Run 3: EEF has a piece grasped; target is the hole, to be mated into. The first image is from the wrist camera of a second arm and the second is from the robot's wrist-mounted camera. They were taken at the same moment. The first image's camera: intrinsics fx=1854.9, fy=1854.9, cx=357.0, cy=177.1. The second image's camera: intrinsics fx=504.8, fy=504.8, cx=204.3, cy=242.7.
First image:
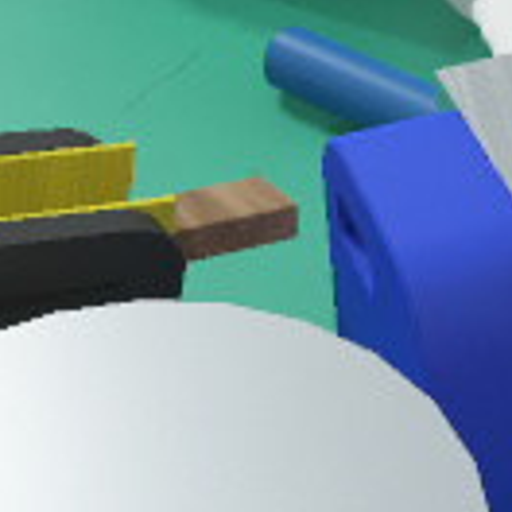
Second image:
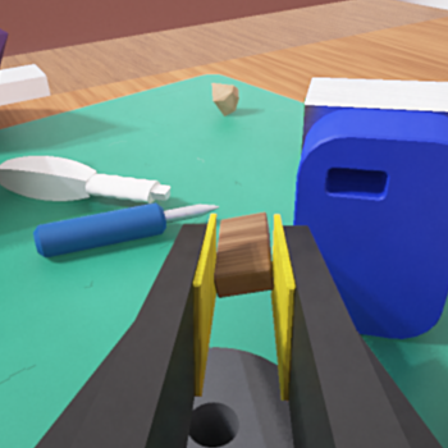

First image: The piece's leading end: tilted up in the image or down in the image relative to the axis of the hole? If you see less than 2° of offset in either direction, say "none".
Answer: none
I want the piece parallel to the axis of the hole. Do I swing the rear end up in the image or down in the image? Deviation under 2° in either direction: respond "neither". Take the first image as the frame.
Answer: neither
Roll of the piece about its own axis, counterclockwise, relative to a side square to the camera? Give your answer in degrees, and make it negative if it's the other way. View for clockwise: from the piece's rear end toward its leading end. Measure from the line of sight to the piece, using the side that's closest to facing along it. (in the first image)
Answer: -27
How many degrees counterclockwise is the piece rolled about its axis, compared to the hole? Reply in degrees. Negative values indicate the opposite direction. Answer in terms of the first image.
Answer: +12
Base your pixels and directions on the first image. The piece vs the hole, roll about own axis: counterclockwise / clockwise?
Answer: Counterclockwise
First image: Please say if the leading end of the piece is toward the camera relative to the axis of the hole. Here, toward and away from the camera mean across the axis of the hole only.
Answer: No
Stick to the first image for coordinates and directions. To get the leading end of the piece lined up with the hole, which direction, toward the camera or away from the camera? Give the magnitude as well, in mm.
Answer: 27.3 mm toward
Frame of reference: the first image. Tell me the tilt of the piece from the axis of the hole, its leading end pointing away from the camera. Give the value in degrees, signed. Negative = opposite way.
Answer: +15
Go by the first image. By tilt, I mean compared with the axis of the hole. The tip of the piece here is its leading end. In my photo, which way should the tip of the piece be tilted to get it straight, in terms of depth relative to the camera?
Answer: Toward the camera
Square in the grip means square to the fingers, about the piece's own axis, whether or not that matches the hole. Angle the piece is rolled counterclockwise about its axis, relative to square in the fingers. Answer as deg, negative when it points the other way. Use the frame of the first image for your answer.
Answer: +12
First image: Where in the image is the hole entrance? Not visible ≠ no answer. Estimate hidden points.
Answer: (354, 243)
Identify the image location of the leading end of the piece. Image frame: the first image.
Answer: (280, 205)
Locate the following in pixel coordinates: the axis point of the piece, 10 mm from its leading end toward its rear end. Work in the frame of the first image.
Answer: (214, 220)
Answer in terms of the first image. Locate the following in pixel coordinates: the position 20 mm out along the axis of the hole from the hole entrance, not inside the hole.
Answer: (197, 282)
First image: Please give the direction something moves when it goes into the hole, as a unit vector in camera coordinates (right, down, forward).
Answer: [0.95, -0.23, 0.20]
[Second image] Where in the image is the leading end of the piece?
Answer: (245, 224)
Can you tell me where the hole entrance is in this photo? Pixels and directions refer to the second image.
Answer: (356, 183)
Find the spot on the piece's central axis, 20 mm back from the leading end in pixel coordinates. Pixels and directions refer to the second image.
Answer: (244, 259)
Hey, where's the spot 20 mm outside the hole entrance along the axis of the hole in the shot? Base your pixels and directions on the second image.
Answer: (353, 230)
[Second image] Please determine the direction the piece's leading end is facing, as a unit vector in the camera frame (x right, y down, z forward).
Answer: [0.08, -0.41, 0.91]
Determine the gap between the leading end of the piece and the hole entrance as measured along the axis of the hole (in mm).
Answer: 3.4
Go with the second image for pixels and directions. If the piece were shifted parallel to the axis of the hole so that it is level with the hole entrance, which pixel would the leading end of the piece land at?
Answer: (247, 217)
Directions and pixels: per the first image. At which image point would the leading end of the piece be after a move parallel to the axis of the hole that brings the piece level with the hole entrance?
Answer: (304, 200)
